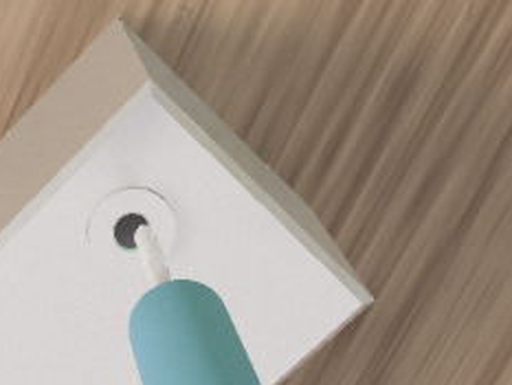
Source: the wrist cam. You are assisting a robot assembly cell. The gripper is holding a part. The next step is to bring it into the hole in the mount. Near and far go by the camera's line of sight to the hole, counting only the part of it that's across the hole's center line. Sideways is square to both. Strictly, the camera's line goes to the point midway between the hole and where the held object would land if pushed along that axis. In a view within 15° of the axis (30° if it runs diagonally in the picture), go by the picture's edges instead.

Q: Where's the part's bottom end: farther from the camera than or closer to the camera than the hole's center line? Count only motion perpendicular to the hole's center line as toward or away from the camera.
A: Closer

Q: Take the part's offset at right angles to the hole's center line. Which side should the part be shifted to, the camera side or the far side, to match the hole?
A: The far side, 2.9 mm.

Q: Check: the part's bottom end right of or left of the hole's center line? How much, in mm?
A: 1.2 mm right

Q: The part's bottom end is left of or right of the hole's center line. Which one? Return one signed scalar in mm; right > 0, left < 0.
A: +1.2
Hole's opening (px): [132, 231]
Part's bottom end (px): [141, 226]
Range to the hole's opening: 19.5 cm
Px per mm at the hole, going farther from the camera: 7.5
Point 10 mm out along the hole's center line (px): [141, 259]

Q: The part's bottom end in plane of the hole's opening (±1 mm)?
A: No
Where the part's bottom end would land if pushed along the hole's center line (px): [134, 207]
